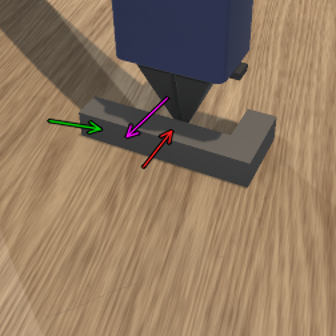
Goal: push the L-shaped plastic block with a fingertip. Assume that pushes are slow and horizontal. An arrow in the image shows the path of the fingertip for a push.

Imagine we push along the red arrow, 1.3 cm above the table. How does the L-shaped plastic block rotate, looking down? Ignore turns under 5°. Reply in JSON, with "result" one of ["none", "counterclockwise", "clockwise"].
{"result": "clockwise"}
